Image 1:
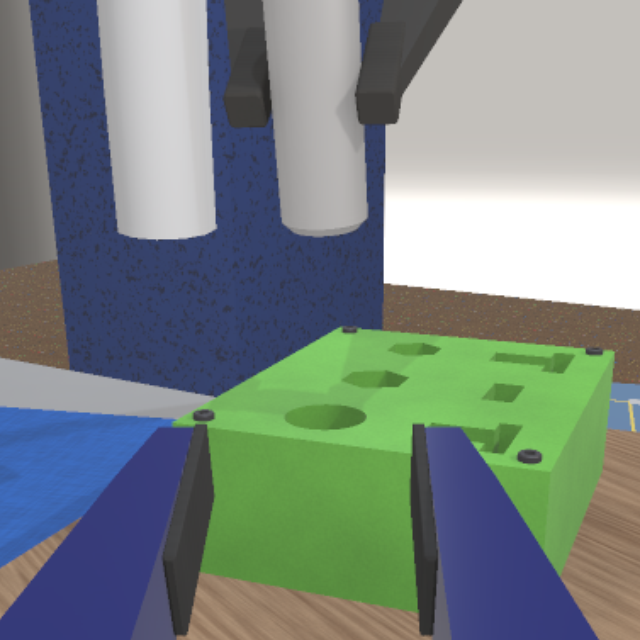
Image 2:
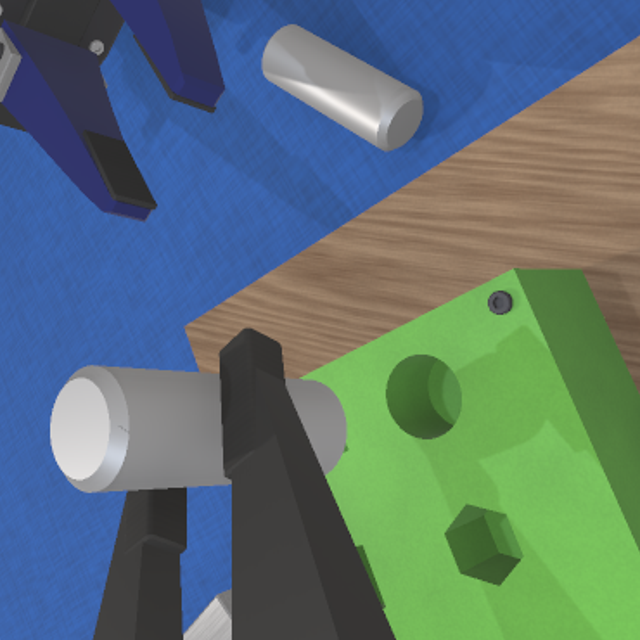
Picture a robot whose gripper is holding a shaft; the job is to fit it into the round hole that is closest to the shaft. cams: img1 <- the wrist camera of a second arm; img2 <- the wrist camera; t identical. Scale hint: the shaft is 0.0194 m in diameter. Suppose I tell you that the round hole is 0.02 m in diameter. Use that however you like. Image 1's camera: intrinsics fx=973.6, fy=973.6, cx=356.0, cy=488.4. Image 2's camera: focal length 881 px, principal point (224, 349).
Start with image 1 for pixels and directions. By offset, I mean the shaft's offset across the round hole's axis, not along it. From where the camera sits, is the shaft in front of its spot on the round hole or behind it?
behind

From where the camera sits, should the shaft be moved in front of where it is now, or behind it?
in front

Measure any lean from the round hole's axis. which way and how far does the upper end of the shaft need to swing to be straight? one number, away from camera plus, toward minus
+8°

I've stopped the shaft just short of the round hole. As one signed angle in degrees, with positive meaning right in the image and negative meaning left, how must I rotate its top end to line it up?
3°

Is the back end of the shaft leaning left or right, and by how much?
Left, 3°

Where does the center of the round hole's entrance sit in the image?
(325, 416)

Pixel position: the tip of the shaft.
(325, 227)

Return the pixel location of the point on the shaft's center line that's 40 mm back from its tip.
(312, 32)

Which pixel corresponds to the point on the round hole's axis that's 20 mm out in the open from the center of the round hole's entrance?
(324, 335)

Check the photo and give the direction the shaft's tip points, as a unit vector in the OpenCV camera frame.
[0.05, 0.87, 0.50]

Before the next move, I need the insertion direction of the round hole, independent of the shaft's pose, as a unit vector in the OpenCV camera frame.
[0.00, 0.93, 0.38]

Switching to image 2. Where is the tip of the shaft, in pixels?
(313, 429)

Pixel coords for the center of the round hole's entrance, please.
(422, 396)

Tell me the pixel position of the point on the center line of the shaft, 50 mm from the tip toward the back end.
(107, 428)

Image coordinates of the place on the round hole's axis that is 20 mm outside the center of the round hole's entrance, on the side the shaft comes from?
(376, 406)

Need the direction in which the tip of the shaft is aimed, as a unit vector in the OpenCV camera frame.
[0.71, 0.07, 0.70]

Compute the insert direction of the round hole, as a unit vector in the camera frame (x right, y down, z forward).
[0.67, -0.07, 0.74]

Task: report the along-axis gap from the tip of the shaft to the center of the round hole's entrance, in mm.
44.3 mm

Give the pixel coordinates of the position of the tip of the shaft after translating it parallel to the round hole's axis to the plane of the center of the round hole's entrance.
(427, 404)

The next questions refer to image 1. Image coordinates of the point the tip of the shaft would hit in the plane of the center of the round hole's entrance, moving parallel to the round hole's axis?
(326, 414)

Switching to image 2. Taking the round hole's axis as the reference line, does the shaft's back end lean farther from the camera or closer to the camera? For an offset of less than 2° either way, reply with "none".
none
